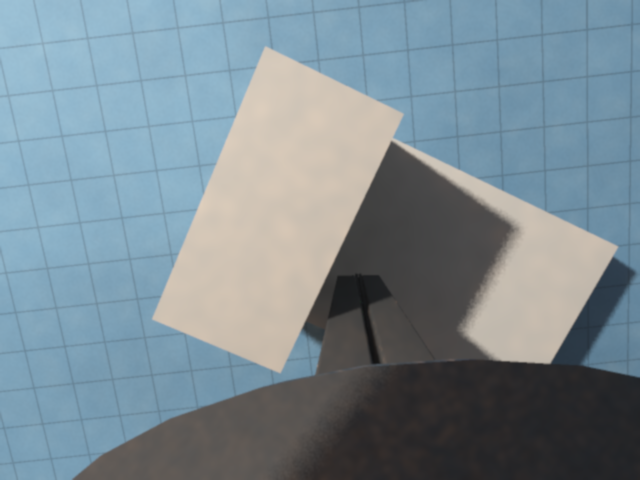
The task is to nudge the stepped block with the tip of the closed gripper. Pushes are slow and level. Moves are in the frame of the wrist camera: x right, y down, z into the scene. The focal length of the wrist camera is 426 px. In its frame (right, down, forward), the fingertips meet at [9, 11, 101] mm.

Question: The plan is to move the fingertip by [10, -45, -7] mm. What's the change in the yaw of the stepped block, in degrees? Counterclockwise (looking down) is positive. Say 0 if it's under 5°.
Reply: 0
